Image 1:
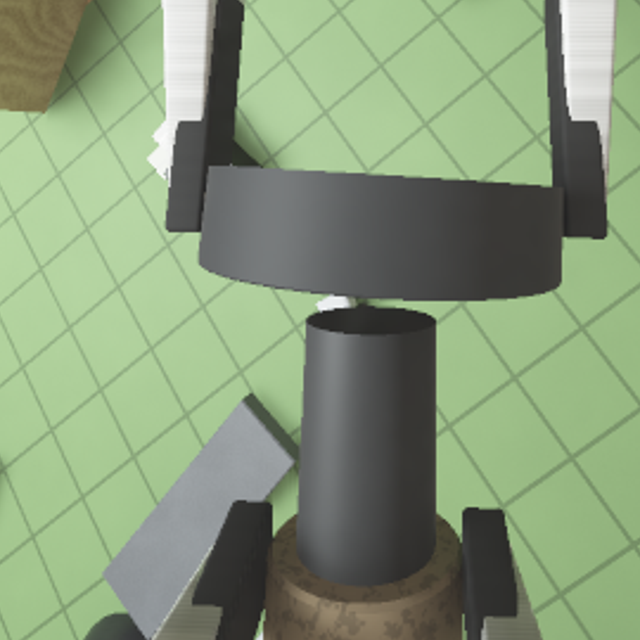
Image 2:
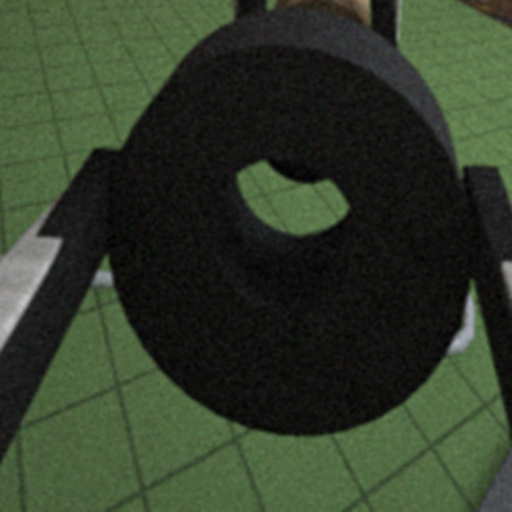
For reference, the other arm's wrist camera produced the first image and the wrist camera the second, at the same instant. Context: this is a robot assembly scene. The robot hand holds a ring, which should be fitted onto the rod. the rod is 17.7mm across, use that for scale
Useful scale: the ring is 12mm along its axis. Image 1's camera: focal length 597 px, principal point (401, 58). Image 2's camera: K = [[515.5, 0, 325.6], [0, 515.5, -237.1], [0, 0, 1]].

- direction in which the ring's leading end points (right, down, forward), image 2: [0.09, 0.06, 0.99]
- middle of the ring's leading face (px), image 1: (380, 266)
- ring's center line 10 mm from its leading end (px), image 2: (286, 221)
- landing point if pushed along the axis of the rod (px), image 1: (379, 316)
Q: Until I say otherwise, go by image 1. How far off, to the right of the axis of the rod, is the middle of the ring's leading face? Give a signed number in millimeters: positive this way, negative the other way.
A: 1.1
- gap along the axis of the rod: 6.7 mm
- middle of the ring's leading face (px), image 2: (297, 168)
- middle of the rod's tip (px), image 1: (371, 319)
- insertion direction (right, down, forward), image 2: [0.05, 0.06, 1.00]
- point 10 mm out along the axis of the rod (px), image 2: (300, 172)
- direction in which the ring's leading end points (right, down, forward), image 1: [-0.06, 0.98, -0.21]
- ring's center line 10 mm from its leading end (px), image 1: (385, 194)
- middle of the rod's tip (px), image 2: (306, 129)
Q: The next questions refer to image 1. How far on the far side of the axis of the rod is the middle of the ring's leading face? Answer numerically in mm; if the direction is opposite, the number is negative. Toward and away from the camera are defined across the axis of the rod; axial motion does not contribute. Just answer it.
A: 1.7
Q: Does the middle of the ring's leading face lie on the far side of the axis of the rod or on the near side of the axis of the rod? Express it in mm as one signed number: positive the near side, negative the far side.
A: -1.7
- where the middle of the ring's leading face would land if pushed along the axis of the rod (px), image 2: (301, 140)
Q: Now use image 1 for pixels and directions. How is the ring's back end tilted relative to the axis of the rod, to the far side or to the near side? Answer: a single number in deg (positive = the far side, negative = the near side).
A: 0
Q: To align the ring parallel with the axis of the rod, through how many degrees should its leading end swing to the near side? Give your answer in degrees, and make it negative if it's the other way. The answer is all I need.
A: 0
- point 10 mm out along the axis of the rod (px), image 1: (373, 243)
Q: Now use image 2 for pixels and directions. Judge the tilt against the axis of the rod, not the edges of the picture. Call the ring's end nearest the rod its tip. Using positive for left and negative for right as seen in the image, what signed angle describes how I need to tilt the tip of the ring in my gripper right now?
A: 3°
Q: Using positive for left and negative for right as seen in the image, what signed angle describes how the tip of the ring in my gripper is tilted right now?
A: -3°
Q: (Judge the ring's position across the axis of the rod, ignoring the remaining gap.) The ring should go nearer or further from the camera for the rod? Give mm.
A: Nearer, 1.9 mm.
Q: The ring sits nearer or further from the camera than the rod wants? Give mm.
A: Further, 1.9 mm.
